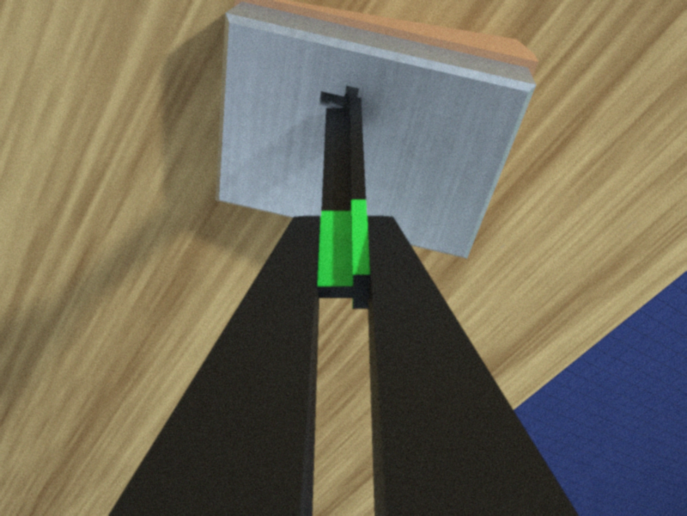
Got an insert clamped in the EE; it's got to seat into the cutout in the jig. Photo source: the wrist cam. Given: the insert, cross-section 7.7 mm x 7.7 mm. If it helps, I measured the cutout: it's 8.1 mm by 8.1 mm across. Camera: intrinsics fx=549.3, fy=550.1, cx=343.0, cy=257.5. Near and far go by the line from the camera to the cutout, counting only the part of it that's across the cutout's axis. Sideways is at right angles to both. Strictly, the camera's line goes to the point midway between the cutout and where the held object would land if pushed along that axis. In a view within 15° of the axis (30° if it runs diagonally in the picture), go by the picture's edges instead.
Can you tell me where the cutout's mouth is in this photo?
(337, 101)
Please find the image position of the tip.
(343, 113)
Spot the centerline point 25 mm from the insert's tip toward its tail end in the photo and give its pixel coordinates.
(343, 180)
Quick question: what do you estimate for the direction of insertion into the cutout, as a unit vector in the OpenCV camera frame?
[0.13, -0.57, 0.81]
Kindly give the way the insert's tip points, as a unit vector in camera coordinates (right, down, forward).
[0.00, -0.69, 0.72]
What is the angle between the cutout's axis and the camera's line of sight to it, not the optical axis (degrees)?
21°
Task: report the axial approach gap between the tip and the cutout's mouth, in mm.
1.2 mm
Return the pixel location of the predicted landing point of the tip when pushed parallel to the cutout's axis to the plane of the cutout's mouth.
(344, 111)
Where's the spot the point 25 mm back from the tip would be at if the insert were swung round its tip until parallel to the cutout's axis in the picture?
(325, 162)
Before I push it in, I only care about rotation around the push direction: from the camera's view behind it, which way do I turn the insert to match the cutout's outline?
Clockwise
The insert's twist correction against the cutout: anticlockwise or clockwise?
The twist correction is clockwise.
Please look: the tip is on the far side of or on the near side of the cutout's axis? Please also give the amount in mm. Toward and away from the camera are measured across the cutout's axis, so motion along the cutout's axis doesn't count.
far side, 1.5 mm
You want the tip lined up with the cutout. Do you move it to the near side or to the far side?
near side
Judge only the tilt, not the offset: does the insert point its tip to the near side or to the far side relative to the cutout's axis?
near side
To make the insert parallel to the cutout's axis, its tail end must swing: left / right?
left
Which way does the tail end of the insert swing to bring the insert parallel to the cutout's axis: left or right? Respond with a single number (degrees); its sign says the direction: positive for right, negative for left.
-10
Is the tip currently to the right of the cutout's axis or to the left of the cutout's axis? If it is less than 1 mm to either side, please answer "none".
right
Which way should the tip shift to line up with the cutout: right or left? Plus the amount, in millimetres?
left, 2.1 mm
